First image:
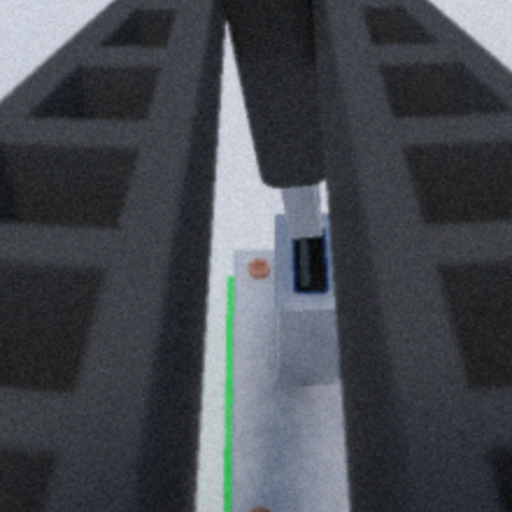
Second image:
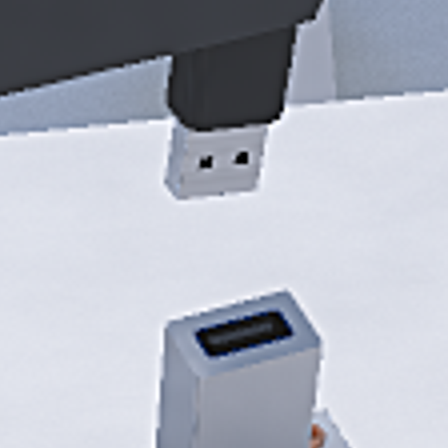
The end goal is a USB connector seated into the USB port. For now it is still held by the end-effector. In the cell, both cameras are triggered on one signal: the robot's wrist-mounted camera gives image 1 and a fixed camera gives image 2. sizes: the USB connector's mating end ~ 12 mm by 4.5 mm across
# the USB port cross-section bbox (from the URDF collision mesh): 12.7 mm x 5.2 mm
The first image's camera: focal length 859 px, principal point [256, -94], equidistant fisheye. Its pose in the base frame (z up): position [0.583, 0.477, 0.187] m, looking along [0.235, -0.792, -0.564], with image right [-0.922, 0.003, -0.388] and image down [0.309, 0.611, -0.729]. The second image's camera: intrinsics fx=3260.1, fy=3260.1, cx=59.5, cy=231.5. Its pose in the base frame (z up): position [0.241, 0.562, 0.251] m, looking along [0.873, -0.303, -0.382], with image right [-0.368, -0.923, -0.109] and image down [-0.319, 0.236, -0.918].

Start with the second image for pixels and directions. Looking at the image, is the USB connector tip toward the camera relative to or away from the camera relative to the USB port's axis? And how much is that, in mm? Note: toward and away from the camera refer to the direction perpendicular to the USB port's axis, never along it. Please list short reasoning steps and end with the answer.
The second image: tip at [210, 187], USB port at [244, 333]
The first image: tip at [305, 205], USB port at [309, 260]
Let g be the gap along the axis, d the offset away from the second image's camera, and s the offset to the right in the second image
s ≈ -6.5 mm
In the second image it looks 18.9 mm out along the axis: 0.72 g + 0.7 d + 0.01 s = 18.9
In the first image it looks -1.2 mm across the axis (right is positive): -0.92 d + 0.39 s = -1.2
Solving: g = 27.8 mm, d = -1.5 mm
Final answer: toward, 1.5 mm

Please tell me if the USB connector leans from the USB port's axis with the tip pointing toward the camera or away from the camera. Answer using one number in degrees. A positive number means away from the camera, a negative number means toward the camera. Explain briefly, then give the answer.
If it were straight, the USB connector would be seen about 48° from end-on
It's seen about 59° from end-on
Its back end leans 59 - 48 = 11° away from the camera, so its tip points toward the camera
Final answer: -11

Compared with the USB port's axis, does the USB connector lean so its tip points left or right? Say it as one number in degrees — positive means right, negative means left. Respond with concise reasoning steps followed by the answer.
Tip at [210, 187]
20 mm back along its center line: [231, 58]
If it were straight, that would be at [220, 73]
The difference has a component of 9.4 px right
At about 7.69 px/mm, that's 9.4 / 7.69 = 1.2 mm
Its back end leans asin(1.2 / 20) = 3° that way, so its tip points left
Final answer: -3
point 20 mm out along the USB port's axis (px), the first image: [314, 198]
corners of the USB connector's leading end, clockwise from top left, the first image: [289, 176], [319, 173], [322, 236], [290, 239]
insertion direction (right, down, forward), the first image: [0.02, 0.79, 0.61]
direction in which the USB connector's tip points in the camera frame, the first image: [0.15, 0.86, 0.49]
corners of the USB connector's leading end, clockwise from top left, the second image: [163, 184], [243, 174], [257, 191], [177, 202]
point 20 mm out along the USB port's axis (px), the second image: [254, 228]
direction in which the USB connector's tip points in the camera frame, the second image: [-0.11, 0.84, 0.54]
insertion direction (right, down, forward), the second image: [-0.04, 0.73, 0.68]
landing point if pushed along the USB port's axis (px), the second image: [197, 336]
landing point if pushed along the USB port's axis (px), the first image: [300, 292]
